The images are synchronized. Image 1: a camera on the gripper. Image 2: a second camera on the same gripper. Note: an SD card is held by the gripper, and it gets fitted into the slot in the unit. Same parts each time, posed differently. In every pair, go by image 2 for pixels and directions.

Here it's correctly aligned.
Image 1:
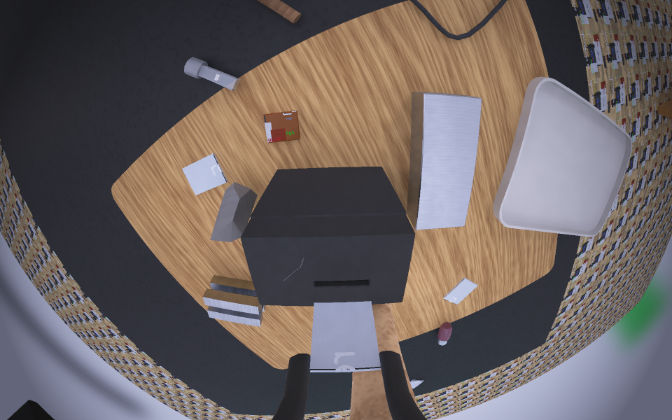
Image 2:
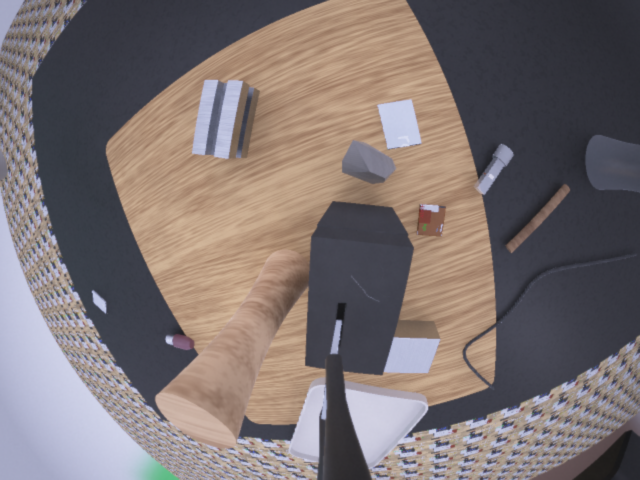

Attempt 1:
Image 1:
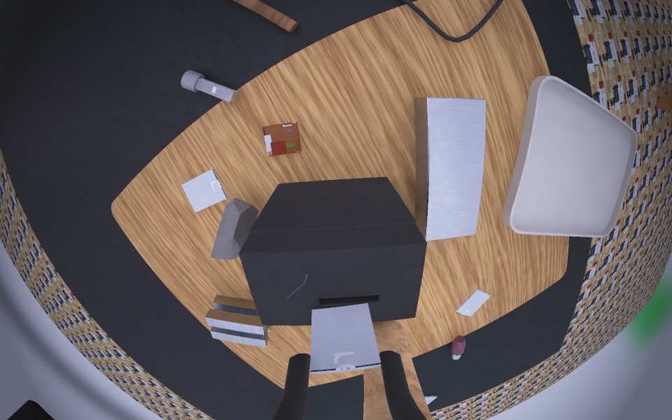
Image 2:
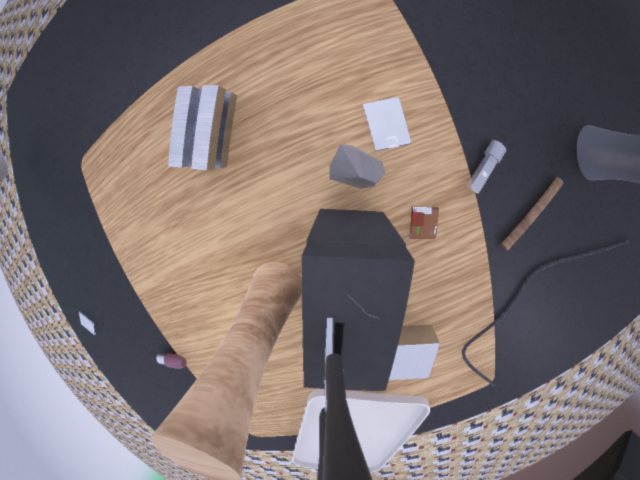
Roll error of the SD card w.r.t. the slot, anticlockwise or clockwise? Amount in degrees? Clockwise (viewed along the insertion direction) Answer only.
anticlockwise, 3°

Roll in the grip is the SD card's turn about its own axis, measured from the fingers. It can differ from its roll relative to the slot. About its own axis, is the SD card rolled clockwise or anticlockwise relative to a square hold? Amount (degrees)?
anticlockwise, 5°

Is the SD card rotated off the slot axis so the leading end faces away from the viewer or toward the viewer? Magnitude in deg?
toward, 3°
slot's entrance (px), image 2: x=337, y=346

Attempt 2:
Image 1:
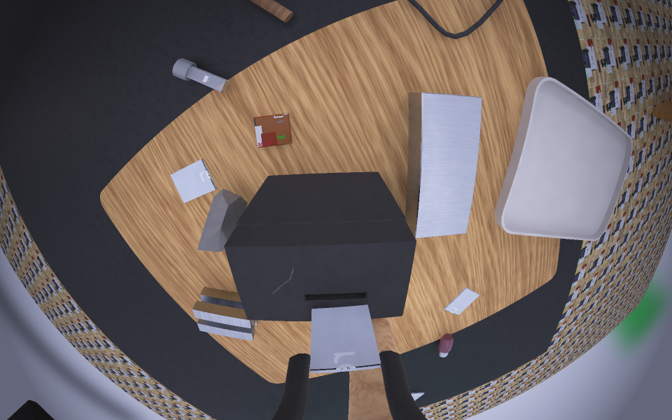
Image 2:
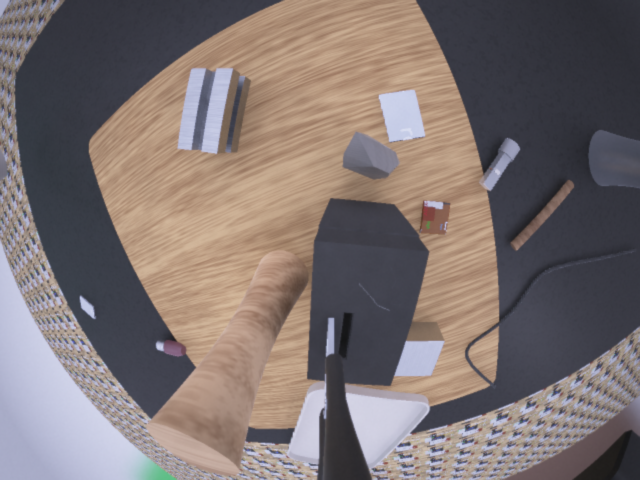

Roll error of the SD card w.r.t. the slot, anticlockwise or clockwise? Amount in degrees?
anticlockwise, 1°

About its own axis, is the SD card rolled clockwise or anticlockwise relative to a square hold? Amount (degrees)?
anticlockwise, 1°

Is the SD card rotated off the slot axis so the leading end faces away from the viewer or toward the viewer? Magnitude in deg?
toward, 2°
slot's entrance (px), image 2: x=344, y=337

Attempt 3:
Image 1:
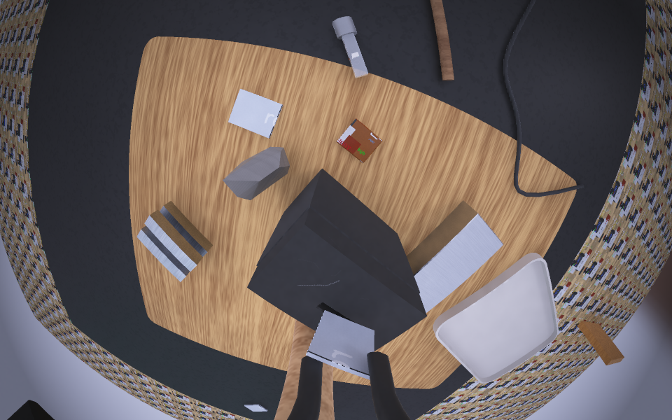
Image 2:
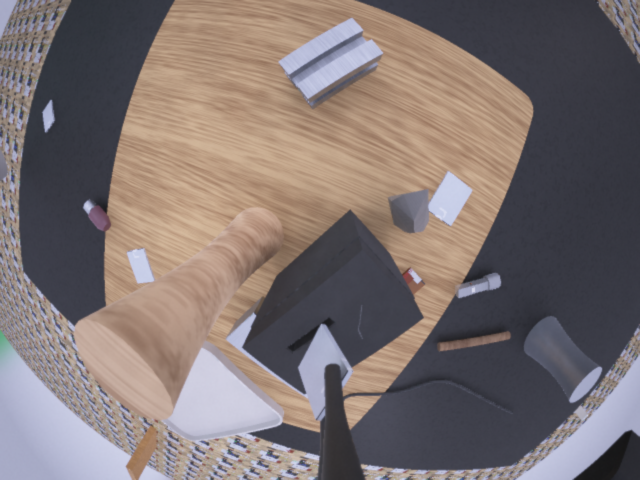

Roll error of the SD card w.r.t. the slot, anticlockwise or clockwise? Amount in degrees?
anticlockwise, 20°

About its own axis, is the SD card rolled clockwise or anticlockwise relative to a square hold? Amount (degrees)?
clockwise, 24°

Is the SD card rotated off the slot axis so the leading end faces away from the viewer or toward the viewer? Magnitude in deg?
away, 8°
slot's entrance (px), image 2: x=310, y=336
